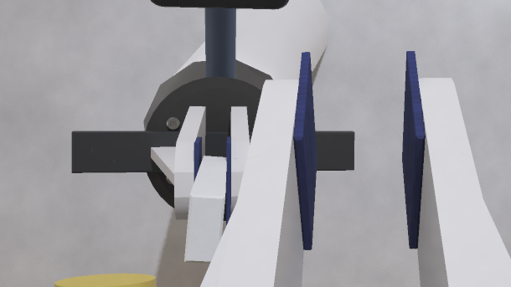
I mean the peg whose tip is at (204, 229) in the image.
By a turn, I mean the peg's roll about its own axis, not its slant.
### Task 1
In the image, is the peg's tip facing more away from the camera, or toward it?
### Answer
Toward

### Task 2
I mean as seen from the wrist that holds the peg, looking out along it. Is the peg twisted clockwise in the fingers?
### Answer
No
